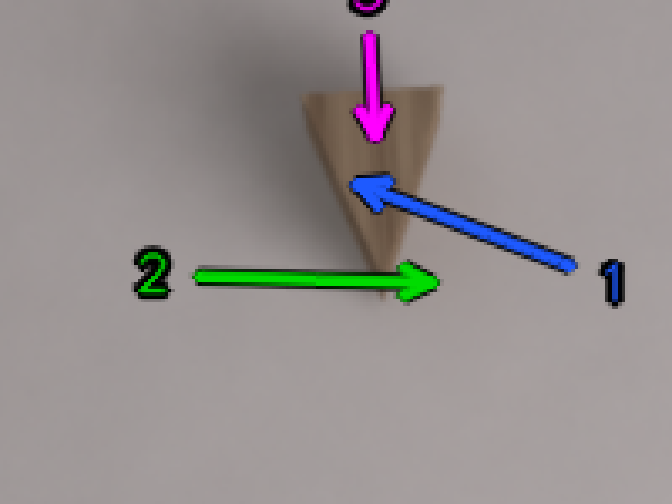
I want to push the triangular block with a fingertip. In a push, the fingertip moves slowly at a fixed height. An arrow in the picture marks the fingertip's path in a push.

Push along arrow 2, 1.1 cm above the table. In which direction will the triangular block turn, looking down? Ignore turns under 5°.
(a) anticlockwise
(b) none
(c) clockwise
a
